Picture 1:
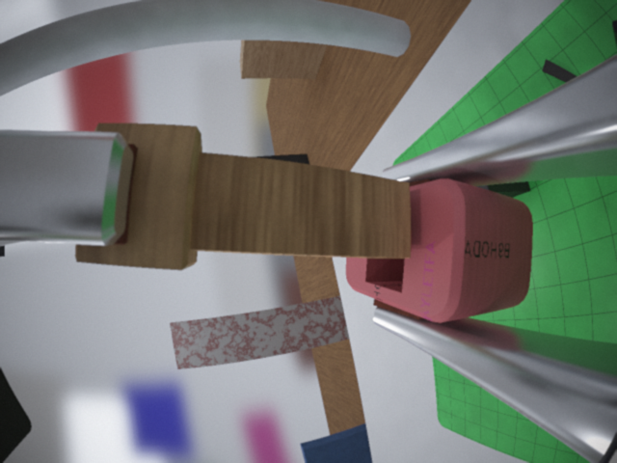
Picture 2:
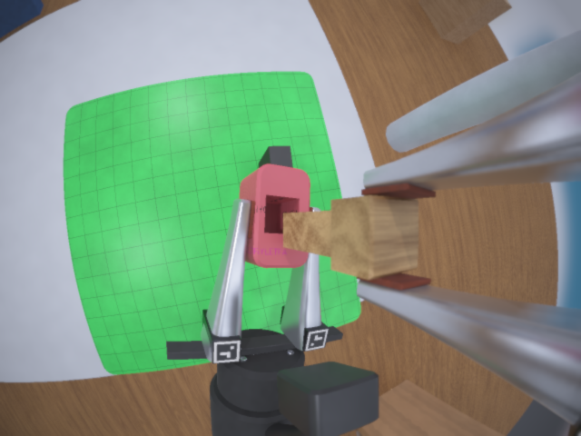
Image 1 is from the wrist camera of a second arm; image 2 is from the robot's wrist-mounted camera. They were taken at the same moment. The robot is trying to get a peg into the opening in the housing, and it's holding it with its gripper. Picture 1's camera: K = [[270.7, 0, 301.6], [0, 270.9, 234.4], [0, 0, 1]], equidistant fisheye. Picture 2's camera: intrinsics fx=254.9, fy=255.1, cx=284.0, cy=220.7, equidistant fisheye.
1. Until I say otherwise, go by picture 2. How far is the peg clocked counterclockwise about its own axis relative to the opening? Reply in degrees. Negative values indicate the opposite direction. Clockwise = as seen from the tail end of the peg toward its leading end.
+4
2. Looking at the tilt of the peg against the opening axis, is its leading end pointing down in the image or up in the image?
up
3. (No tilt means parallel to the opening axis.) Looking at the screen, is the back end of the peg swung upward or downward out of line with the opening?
downward
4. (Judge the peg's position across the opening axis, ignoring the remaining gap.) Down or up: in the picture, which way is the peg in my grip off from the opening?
down
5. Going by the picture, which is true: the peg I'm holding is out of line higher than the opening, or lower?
lower
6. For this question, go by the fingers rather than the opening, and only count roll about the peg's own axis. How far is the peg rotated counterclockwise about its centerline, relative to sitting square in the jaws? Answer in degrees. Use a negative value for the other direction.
+4
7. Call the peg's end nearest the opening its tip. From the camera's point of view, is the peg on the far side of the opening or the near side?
The far side
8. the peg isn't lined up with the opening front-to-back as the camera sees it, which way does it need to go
forward, toward the camera
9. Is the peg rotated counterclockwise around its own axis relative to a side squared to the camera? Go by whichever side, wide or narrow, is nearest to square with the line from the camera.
yes
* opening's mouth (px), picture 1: (384, 252)
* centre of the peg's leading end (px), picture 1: (390, 223)
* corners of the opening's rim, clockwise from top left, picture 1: (368, 219), (406, 215), (401, 293), (365, 281)
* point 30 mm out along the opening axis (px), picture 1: (285, 247)
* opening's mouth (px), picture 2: (282, 215)
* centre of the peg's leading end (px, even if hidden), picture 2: (297, 229)
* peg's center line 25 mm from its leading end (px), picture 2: (322, 231)
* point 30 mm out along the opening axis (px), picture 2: (310, 210)
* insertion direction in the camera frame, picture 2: [-0.43, 0.04, 0.90]
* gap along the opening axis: 3.4 mm
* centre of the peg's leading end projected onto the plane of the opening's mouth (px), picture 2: (294, 229)
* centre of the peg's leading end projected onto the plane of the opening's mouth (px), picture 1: (400, 224)
